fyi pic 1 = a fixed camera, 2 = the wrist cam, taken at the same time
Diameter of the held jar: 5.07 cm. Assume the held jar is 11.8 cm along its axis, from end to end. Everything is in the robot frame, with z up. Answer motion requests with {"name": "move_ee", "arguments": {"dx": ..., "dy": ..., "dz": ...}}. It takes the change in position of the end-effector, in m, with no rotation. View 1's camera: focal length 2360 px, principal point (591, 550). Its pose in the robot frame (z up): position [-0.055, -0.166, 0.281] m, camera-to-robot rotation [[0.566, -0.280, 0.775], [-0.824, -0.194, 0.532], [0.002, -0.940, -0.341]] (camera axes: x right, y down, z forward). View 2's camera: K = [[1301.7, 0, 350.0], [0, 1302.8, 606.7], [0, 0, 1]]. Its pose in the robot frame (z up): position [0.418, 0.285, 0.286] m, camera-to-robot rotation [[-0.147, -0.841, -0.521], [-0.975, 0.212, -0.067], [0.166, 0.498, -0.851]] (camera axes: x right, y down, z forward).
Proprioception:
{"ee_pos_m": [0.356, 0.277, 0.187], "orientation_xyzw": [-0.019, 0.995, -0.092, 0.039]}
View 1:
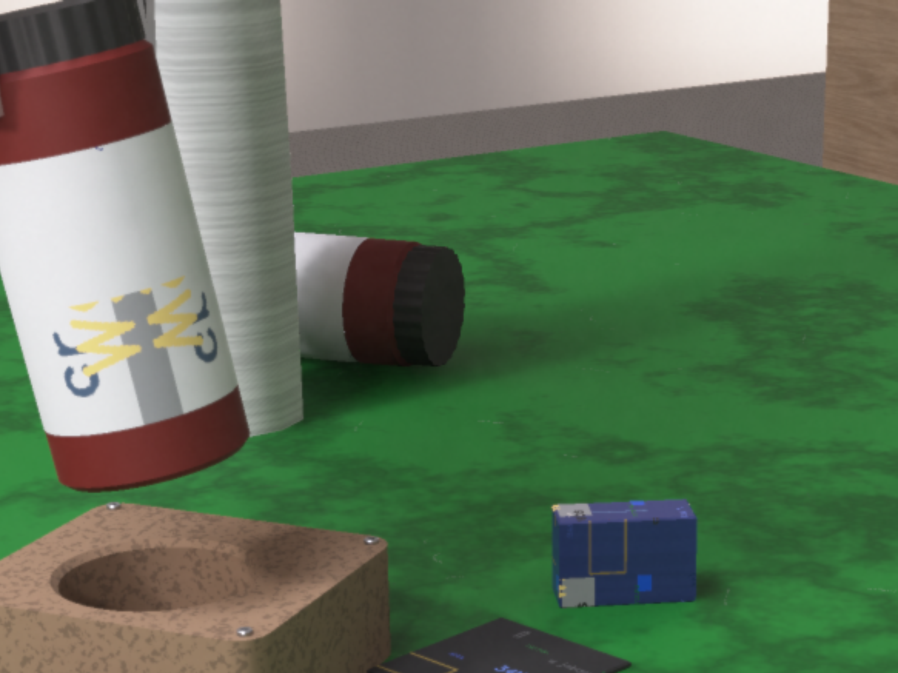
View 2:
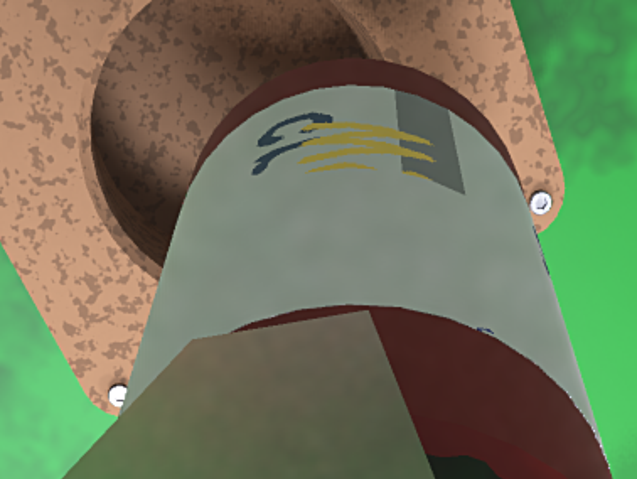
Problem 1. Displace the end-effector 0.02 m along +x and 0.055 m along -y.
{"name": "move_ee", "arguments": {"dx": 0.020, "dy": -0.055, "dz": 0.000}}

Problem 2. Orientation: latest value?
[-0.019, 0.995, -0.092, 0.039]

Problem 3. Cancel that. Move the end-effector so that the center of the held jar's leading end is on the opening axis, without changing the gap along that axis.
{"name": "move_ee", "arguments": {"dx": 0.008, "dy": 0.011, "dz": 0.000}}
